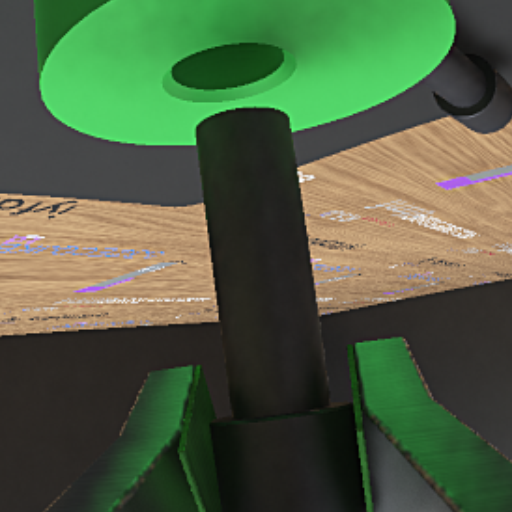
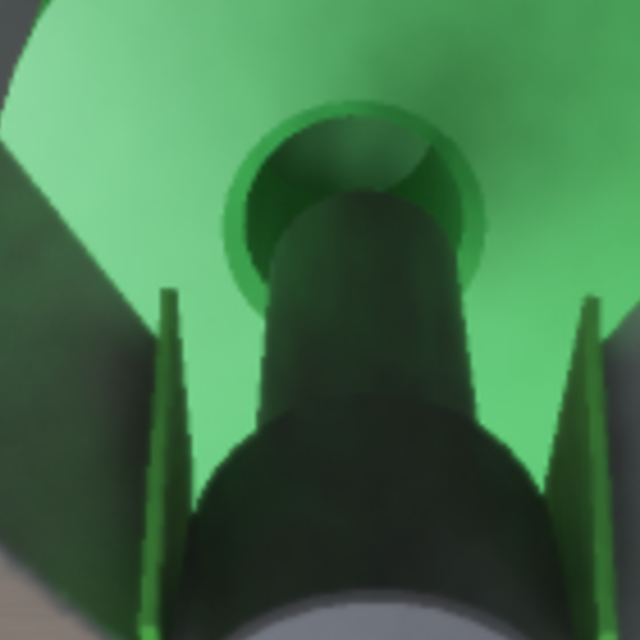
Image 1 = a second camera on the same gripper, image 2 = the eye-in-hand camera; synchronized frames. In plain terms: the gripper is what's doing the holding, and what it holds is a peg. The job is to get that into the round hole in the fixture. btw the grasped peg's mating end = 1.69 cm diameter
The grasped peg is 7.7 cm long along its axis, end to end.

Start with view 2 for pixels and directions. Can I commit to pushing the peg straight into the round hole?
Yes. It's lined up and straight, so guide it straight in.

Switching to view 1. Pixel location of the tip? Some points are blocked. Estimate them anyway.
[242, 125]

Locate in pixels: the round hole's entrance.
[229, 75]

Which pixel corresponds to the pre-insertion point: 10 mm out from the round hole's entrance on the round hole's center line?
[238, 124]

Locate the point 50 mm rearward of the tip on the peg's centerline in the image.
[280, 405]

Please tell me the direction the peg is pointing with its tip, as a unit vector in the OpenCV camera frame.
[-0.13, -0.99, -0.02]

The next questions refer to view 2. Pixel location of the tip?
[364, 282]

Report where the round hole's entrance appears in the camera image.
[354, 231]

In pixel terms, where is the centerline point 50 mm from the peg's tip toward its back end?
[370, 553]

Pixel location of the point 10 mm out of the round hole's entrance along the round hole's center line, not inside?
[357, 271]

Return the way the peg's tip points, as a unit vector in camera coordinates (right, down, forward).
[0.01, -0.51, 0.86]

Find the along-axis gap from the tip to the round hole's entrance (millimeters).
9.9 mm

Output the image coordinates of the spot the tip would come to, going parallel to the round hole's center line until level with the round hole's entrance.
[360, 242]

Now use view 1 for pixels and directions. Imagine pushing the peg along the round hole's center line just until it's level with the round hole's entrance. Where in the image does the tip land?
[233, 76]

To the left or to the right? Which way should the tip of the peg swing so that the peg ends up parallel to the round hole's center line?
left
